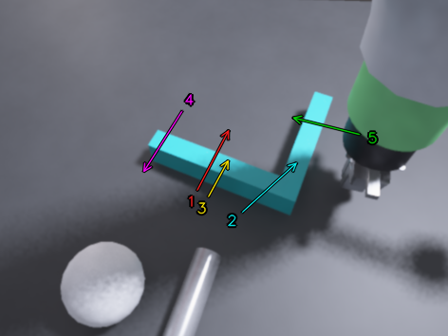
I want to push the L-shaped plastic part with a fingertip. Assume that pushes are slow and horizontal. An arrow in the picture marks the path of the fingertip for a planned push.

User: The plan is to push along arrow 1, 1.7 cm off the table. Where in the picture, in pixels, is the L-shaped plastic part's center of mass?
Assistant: (259, 158)

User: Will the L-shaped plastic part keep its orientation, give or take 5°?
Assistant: No.
